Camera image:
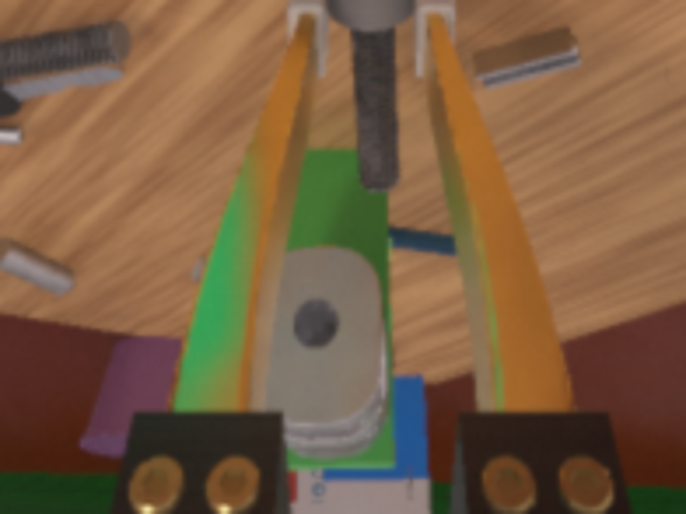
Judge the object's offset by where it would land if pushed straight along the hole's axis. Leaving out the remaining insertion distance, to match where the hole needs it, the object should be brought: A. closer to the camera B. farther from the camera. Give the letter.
A

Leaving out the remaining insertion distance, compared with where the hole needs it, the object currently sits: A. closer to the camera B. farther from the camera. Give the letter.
B

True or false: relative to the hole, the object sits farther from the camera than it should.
True

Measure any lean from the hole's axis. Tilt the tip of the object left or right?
Right

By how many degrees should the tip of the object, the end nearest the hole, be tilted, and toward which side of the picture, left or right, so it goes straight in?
5° to the right

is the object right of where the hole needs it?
yes

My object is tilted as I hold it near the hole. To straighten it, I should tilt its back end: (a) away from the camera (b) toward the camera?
b

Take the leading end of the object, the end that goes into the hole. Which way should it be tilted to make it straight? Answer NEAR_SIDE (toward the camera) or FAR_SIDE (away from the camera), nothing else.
FAR_SIDE
